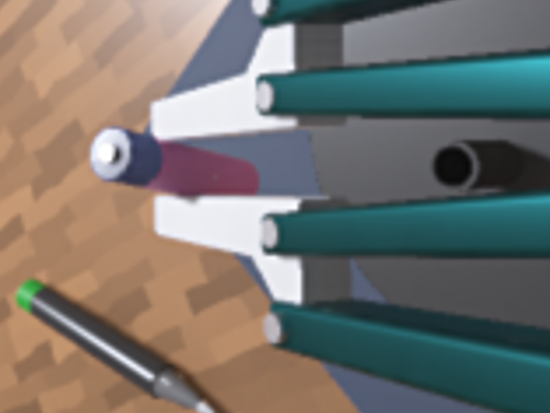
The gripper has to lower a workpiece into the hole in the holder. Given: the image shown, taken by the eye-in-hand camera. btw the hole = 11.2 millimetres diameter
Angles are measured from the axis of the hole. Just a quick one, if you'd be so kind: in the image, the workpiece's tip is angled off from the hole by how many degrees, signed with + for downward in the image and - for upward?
+10°

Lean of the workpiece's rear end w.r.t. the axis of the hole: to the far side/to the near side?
Near side

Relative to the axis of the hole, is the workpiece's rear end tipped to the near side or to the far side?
Near side

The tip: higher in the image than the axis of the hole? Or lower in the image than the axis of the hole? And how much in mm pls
Lower, 0.4 mm

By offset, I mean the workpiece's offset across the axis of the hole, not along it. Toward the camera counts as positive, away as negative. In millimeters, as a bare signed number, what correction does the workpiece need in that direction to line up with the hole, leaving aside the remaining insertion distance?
6.2

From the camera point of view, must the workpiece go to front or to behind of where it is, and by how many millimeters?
To front, 6.2 mm
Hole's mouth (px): (452, 166)
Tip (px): (239, 183)
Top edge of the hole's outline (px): (450, 145)
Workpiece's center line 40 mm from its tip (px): (123, 156)
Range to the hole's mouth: 28.4 cm
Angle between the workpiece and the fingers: 64°
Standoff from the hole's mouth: 80.2 mm
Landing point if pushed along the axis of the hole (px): (430, 169)
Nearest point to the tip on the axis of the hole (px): (262, 179)
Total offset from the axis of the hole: 6.2 mm
